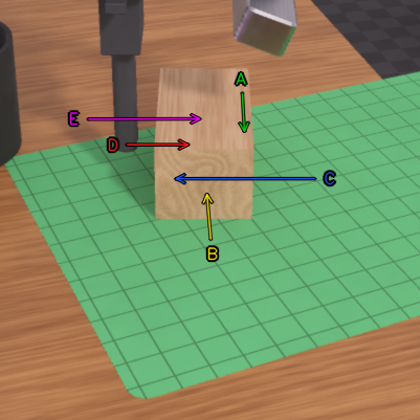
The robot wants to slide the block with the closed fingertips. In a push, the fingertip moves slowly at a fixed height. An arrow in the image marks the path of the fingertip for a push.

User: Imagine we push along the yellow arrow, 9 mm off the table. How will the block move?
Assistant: It slides along with almost no turn.
